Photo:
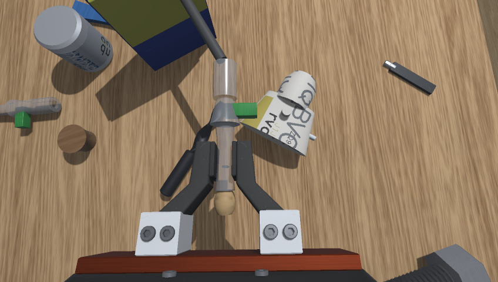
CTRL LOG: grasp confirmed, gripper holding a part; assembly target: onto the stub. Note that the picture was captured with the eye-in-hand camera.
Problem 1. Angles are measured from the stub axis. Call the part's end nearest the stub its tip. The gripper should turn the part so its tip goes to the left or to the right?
So the tip goes to the left.

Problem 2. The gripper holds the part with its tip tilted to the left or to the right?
The tip is tilted to the right.

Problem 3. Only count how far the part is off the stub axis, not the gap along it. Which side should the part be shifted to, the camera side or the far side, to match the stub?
The far side, 6.1 mm.
